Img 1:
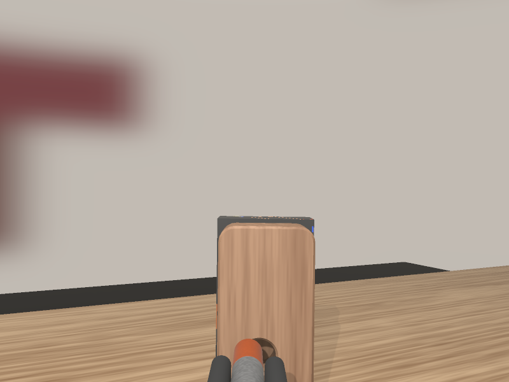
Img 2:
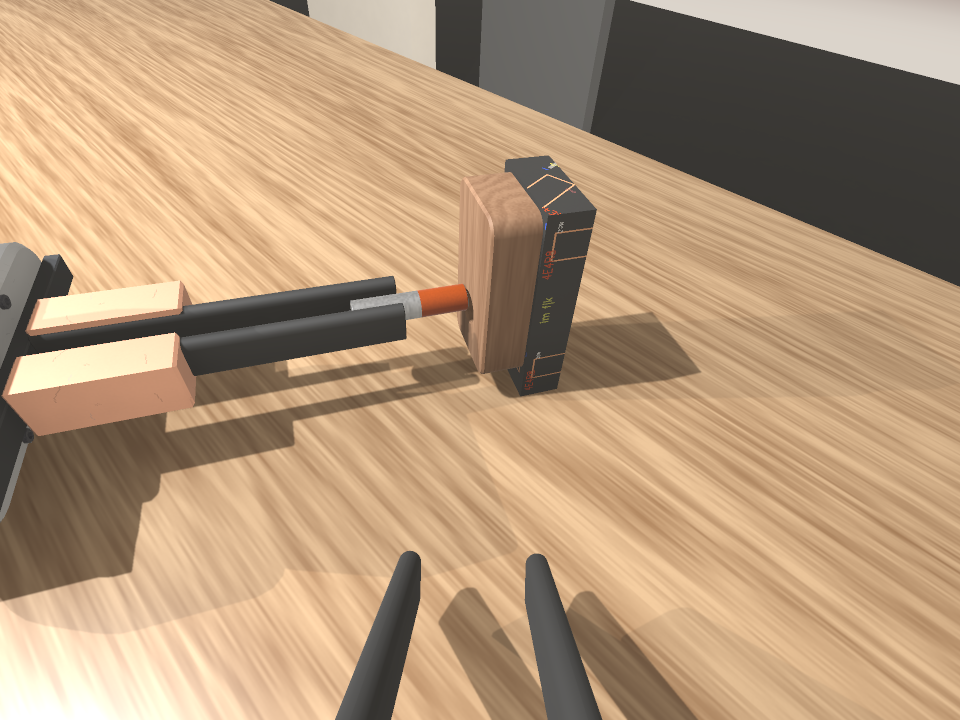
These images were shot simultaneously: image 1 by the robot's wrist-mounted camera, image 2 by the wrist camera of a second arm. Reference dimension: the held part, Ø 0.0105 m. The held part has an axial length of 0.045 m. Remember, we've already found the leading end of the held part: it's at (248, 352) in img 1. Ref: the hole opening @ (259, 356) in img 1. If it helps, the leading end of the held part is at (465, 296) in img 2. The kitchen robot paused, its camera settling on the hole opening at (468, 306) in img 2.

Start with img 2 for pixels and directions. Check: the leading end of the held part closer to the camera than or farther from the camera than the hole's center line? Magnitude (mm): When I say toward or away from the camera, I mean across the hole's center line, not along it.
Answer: farther, 2 mm
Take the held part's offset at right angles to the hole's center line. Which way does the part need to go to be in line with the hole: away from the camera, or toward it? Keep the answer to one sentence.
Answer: It needs to go toward the camera.
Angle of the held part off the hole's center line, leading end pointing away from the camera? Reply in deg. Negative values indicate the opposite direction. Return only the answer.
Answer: 0
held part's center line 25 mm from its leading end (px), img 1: (247, 379)
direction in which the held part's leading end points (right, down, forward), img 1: [-0.01, -0.01, 1.00]
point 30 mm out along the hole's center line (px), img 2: (392, 318)
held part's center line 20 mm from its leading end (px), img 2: (415, 304)
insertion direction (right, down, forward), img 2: [0.95, -0.18, 0.25]
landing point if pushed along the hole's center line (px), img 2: (465, 296)
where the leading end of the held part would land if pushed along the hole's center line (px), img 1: (248, 352)
